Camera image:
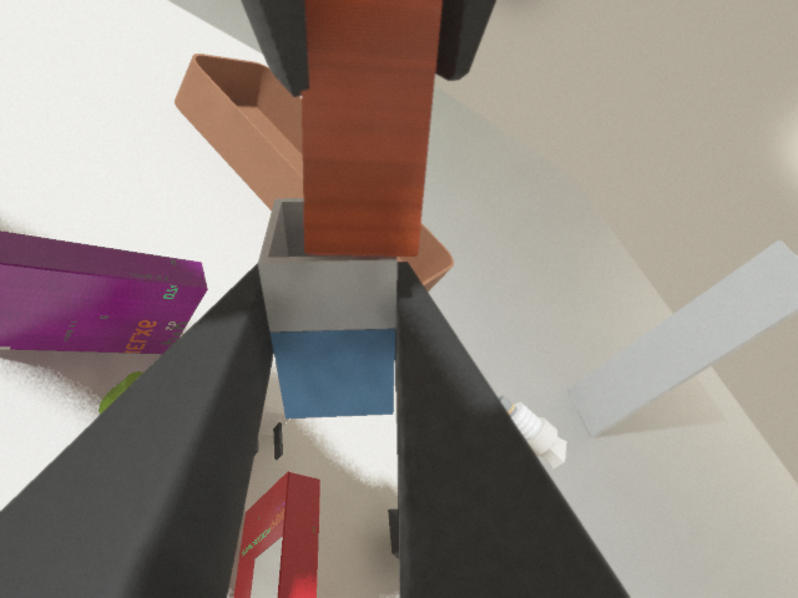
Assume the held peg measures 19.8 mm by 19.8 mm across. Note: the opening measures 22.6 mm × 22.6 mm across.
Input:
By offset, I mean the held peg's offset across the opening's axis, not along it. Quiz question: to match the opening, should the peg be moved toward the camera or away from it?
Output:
Away from it
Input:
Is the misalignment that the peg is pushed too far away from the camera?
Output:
No
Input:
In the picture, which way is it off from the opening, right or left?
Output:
right
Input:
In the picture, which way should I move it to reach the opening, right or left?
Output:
left
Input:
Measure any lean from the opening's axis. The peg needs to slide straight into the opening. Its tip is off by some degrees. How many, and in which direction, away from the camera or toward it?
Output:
9 degrees, toward the camera.
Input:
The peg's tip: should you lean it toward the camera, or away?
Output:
away
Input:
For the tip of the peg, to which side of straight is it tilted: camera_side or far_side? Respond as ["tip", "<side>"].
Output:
["tip", "camera_side"]
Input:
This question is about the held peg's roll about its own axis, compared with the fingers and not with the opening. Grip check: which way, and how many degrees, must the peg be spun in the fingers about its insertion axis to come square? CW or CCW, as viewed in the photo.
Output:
CCW 17°
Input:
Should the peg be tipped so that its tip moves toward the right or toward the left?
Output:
Its tip should move toward the right.
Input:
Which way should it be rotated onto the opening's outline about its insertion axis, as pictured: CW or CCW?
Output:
CW
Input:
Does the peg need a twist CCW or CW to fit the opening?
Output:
It needs a 2° twist CW.
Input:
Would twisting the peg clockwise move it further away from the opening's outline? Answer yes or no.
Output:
No
